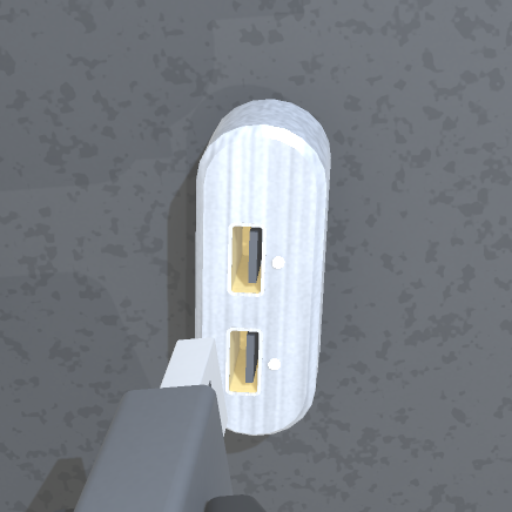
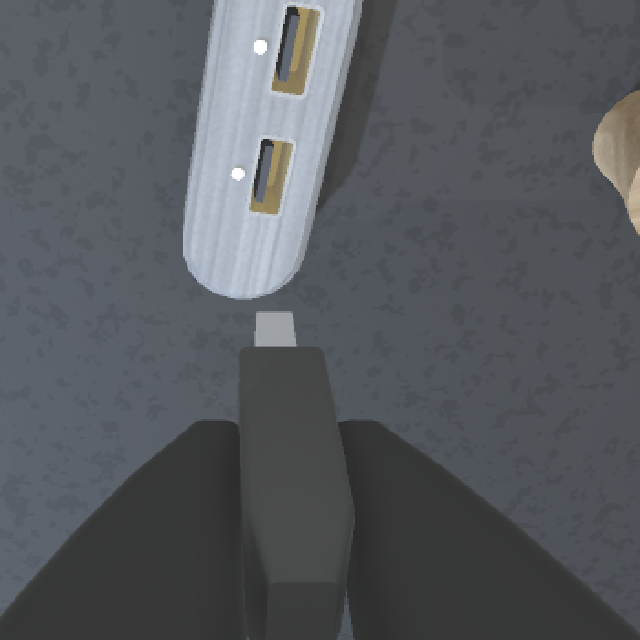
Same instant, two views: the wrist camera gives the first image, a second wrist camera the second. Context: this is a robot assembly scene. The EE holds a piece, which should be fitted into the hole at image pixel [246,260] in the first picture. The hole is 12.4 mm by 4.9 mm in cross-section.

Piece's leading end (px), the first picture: (203, 380)
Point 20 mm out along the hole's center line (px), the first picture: (225, 332)
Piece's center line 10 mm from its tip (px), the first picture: (185, 439)
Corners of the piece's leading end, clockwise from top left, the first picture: (176, 338), (214, 335), (228, 420), (191, 423)
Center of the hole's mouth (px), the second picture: (270, 177)
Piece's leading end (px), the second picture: (272, 351)
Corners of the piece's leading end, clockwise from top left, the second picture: (256, 310), (292, 310), (287, 389), (253, 389)
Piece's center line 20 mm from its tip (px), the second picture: (282, 450)
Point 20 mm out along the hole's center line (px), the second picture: (277, 232)
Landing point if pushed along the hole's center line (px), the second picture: (258, 218)
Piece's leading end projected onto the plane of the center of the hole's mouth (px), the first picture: (251, 221)

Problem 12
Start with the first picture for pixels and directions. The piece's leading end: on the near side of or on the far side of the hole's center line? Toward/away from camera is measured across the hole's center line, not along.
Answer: Near side

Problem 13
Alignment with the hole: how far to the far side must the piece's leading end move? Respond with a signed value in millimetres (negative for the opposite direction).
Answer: 7.2

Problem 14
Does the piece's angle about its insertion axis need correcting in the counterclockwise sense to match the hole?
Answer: No.

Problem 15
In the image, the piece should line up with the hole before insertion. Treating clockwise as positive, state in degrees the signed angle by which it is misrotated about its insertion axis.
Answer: -9°
